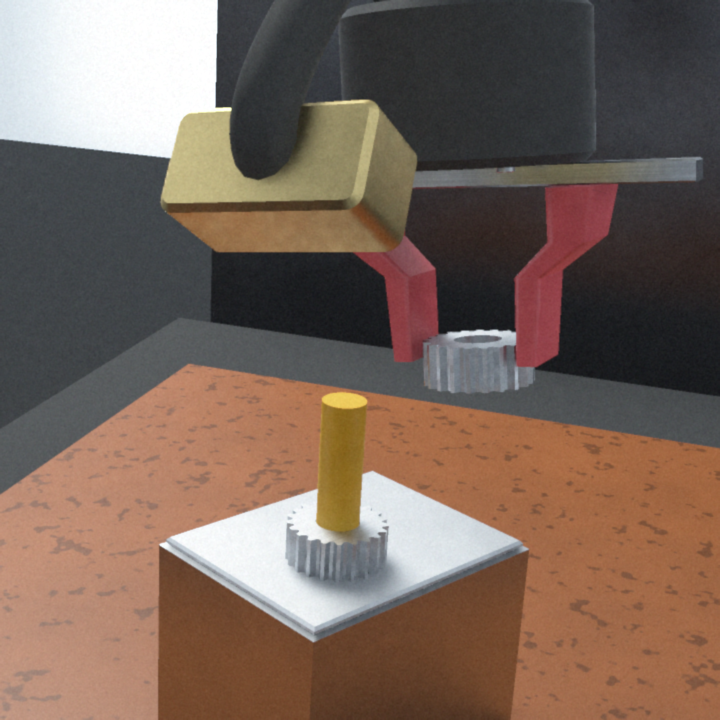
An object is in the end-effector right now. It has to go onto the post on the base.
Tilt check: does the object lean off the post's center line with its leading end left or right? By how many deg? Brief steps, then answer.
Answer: Leading end at (479, 381)
10 mm back along its center line: (478, 347)
If it were straight, that would be at (482, 348)
The difference has a component of 4.0 px left
At about 3.52 px/mm, that's 4.0 / 3.52 = 1.1 mm
Its tail end leans asin(1.1 / 10) = 6° that way, so its leading end points right
Answer: Right, 6 deg

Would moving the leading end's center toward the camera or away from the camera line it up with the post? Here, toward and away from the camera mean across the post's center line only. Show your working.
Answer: Leading end at (479, 381), post at (344, 400)
Gap along the axis ≈ 12.9 mm
Pushed straight on, it lands at (475, 423)
Its miss has a component of 13.4 px toward the camera
Scale that way ≈ 1.19 px/mm
Offset = 13.4 / 1.19 = 11.3 mm
Answer: Away

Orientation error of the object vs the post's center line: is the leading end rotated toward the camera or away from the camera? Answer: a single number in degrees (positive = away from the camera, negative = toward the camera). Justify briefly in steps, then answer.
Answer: If it were straight, the object would be seen about 71° from end-on
It's seen about 78° from end-on
Its tail end leans 78 - 71 = 7° away from the camera, so its leading end points toward the camera
Answer: -7
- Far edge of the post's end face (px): (346, 392)
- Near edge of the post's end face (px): (342, 408)
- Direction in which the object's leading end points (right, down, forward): [0.05, 0.98, 0.18]
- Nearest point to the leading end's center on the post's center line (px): (346, 359)
